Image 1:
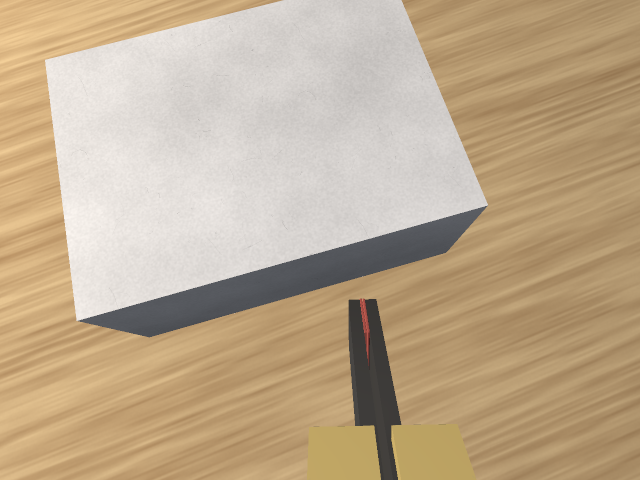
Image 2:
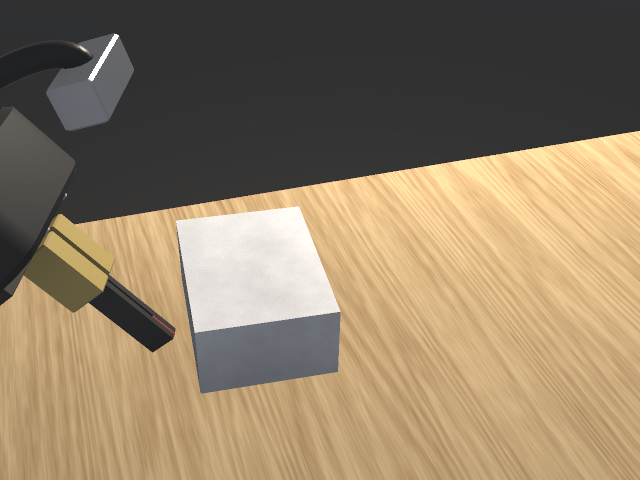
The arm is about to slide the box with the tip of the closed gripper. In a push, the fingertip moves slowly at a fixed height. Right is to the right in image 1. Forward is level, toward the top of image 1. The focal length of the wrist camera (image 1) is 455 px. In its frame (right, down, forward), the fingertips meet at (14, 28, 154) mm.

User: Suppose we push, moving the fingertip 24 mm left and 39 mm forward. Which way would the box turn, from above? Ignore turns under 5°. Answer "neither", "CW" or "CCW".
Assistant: neither

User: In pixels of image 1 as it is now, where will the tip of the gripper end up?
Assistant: (292, 213)

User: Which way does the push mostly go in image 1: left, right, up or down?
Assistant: up

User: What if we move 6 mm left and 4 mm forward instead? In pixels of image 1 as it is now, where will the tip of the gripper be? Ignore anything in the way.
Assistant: (343, 310)

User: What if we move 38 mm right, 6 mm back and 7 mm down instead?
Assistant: (471, 342)
